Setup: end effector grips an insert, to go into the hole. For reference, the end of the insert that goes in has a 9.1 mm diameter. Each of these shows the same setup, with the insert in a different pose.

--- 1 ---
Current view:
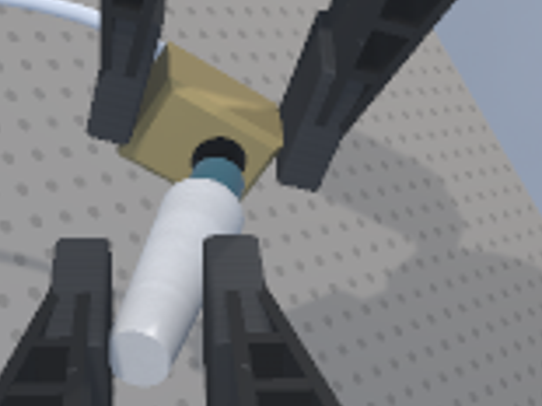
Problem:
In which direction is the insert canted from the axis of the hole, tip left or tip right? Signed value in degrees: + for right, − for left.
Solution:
15.4

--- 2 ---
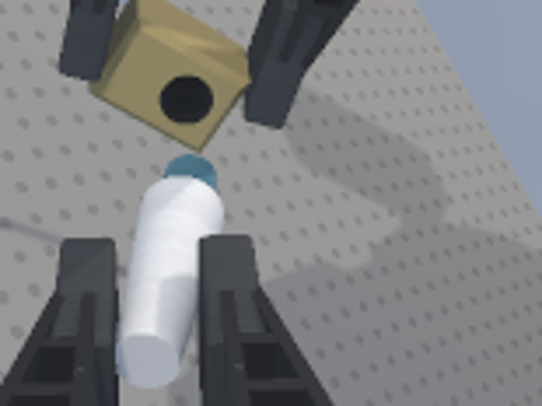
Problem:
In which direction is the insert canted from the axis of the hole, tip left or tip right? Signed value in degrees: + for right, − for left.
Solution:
8.8

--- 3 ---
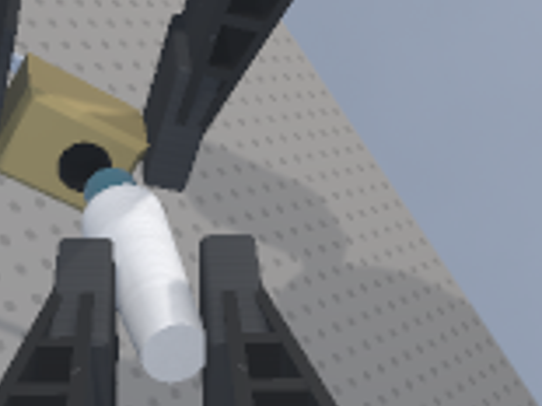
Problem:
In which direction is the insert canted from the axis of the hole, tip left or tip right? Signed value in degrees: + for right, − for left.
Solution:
-5.1

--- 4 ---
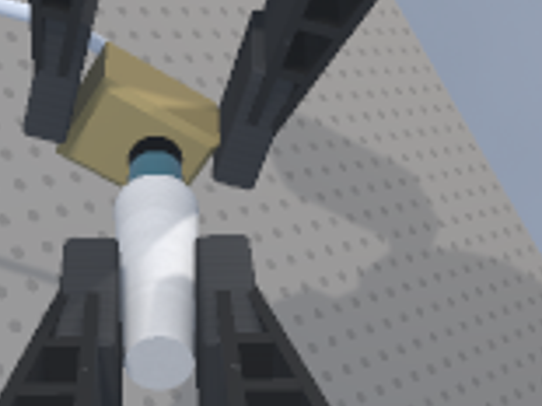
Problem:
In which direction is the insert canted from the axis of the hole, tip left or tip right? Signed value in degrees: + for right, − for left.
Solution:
0.0
